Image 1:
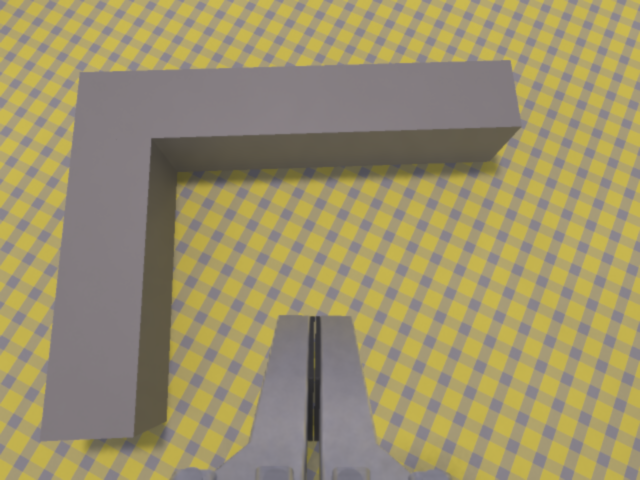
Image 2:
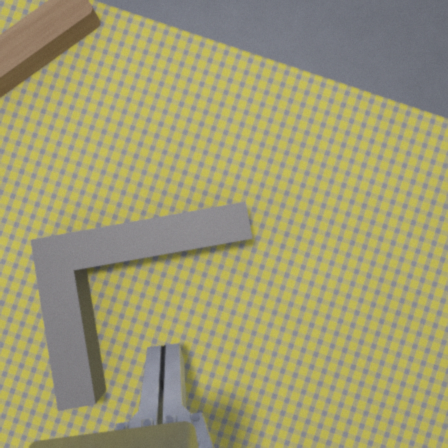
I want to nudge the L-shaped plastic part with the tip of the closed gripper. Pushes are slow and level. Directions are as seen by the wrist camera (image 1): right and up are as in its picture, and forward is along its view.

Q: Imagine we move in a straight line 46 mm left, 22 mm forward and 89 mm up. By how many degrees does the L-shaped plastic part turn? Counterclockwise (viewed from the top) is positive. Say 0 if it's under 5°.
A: 0
